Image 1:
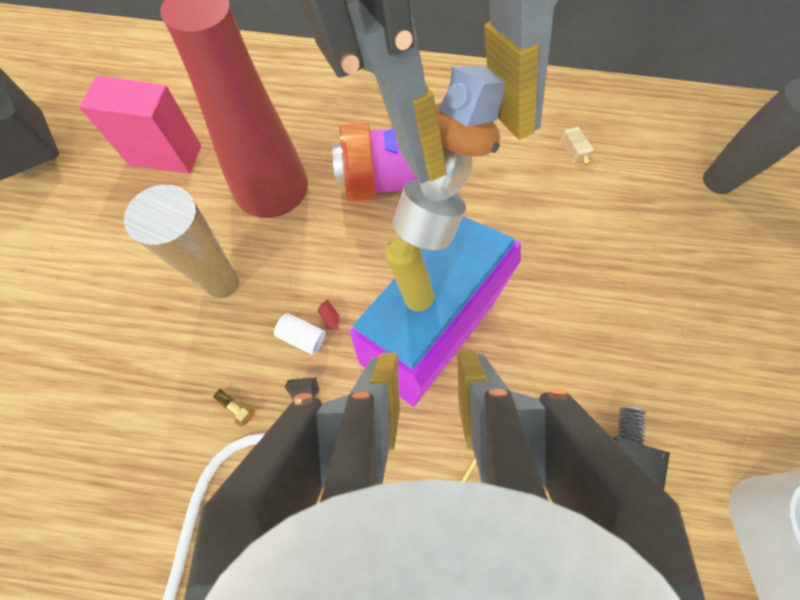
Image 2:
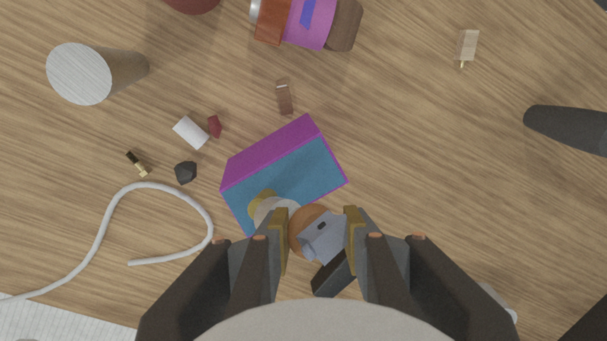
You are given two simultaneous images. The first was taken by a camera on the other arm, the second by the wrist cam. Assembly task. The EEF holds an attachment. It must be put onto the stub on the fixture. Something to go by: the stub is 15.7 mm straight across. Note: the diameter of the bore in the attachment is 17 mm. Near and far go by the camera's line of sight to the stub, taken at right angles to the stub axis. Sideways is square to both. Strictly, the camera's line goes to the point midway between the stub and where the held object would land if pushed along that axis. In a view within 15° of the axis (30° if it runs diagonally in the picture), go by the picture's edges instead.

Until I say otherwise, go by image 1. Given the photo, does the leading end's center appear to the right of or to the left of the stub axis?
Right
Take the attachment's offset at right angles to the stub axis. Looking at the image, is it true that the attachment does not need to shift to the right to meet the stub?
Yes
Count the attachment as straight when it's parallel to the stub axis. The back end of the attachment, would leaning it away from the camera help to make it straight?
No
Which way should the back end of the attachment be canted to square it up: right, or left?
It should be canted left.
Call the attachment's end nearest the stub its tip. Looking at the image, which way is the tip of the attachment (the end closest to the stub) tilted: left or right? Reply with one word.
left
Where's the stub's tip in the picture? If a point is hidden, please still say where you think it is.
(401, 247)
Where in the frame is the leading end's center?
(422, 231)
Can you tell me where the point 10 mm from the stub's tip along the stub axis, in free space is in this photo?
(396, 232)
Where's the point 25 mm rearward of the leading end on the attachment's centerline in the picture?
(442, 178)
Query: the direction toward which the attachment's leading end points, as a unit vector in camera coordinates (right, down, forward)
[-0.29, 0.71, 0.64]
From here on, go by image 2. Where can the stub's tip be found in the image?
(258, 210)
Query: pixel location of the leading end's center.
(273, 217)
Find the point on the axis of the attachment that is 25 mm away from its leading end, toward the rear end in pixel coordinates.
(292, 224)
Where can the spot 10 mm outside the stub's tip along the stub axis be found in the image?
(256, 214)
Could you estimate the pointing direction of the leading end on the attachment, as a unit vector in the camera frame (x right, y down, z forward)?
[-0.50, -0.02, 0.87]
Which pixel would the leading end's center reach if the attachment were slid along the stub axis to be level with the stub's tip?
(274, 214)
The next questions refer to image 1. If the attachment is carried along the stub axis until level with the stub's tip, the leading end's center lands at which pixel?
(425, 242)
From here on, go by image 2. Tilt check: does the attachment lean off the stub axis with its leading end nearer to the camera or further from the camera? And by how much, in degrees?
22 degrees further
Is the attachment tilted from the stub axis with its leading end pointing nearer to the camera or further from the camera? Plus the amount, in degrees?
22 degrees further
